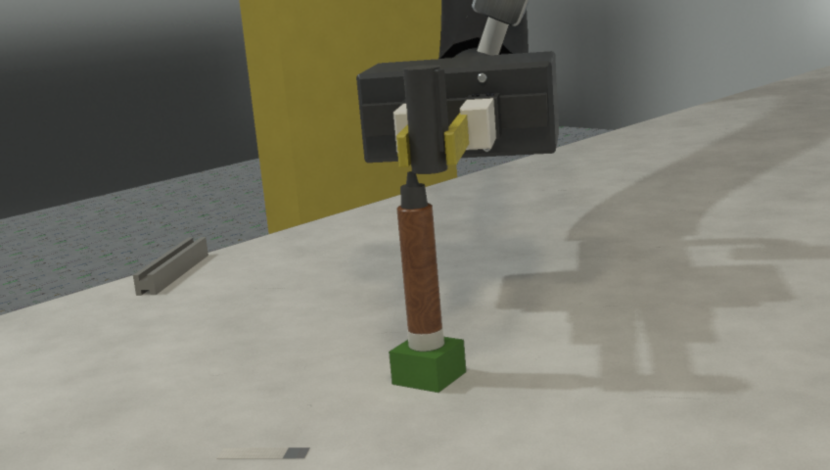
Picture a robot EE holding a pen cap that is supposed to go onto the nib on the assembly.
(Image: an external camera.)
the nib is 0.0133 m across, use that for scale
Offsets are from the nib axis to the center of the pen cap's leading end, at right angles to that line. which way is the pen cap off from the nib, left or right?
right
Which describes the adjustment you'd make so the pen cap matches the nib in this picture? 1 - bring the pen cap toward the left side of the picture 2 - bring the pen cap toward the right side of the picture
1
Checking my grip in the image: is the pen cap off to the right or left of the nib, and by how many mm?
Right, 8.9 mm
